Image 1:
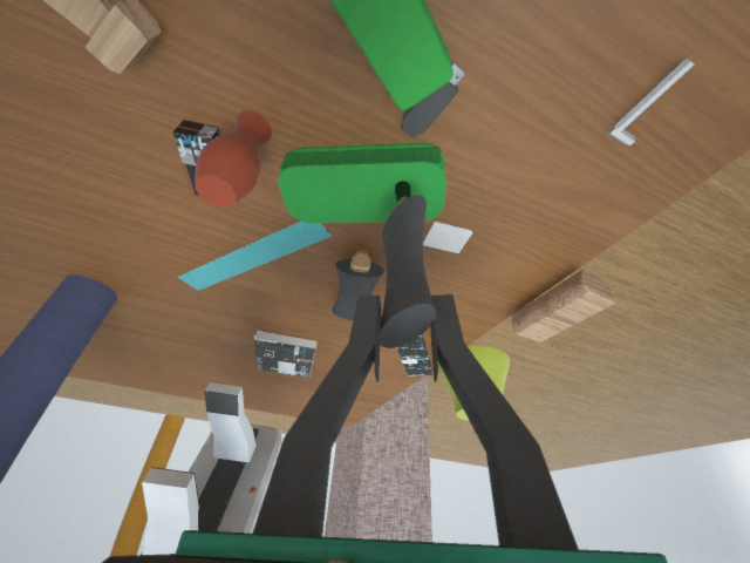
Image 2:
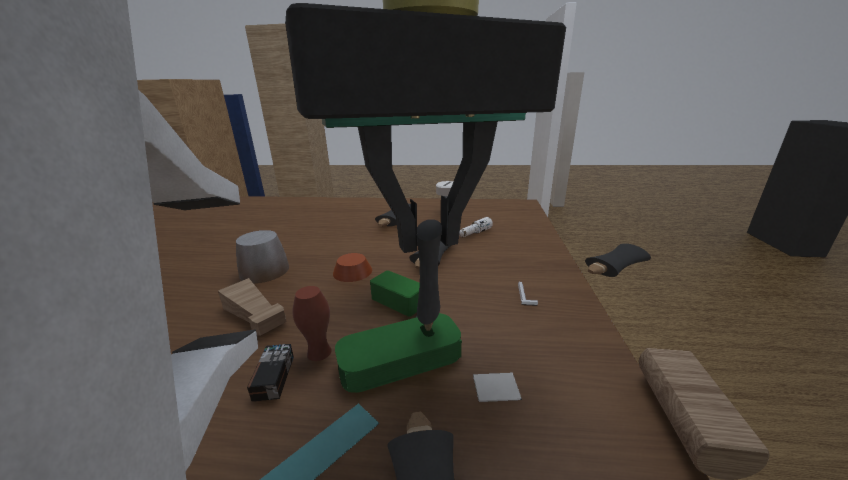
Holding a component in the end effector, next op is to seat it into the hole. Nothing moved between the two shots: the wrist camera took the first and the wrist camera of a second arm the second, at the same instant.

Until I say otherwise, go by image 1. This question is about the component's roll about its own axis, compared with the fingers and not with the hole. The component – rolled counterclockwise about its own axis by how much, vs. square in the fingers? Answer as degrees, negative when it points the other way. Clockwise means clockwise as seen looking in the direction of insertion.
-28

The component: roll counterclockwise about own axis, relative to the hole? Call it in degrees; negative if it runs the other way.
-28

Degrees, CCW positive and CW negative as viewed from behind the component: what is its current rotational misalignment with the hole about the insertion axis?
-28°

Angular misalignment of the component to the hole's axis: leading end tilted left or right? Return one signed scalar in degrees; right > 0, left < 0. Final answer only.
-1

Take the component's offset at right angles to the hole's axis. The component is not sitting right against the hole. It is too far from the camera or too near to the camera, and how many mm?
Too far from the camera, by 2.7 mm.

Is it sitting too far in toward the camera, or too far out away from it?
Too far out away from it

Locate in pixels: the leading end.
(403, 201)

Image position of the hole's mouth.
(402, 192)

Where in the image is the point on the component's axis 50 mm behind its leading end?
(404, 265)

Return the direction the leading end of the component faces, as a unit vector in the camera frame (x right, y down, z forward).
[0.04, -0.79, 0.62]

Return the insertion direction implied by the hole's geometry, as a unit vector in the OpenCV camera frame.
[0.06, -0.79, 0.62]

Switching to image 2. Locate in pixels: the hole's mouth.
(427, 330)

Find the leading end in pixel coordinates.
(428, 327)

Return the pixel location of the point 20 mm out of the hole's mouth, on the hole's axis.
(426, 310)

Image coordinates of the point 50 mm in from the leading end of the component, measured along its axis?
(428, 273)

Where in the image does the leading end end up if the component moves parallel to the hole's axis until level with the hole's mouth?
(428, 332)

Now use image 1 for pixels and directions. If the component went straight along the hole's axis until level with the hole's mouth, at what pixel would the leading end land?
(403, 196)
